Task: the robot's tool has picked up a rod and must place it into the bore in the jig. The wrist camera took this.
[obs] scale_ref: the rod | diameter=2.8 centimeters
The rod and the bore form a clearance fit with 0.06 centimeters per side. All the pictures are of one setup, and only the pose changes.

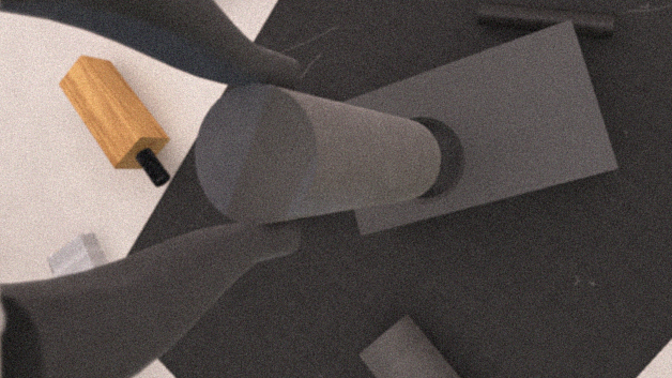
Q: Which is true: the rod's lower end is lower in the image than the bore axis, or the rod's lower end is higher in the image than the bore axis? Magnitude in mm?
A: 0 mm

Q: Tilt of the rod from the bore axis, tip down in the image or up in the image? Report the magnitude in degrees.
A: 0 degrees

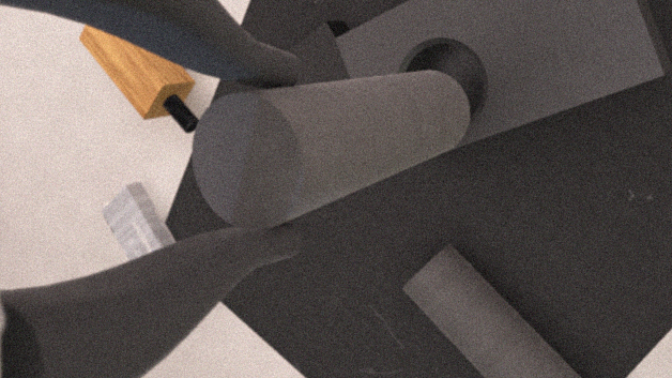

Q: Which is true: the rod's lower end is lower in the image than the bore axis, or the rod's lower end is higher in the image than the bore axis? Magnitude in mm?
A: Lower, 8 mm

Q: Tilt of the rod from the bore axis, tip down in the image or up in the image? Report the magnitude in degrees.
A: Down, 1 degree

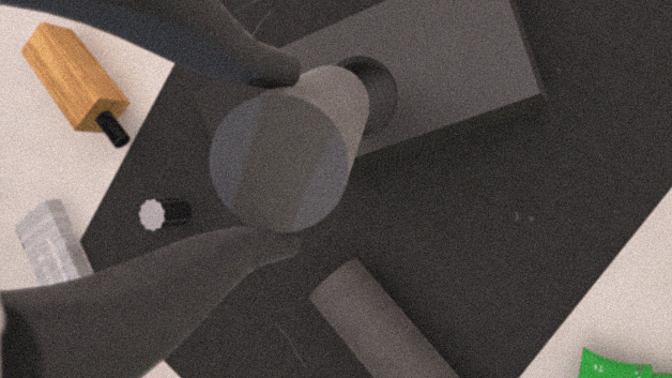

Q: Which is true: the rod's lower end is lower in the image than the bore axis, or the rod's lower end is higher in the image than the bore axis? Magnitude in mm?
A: Lower, 5 mm

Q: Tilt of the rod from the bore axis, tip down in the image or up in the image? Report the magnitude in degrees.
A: Up, 7 degrees
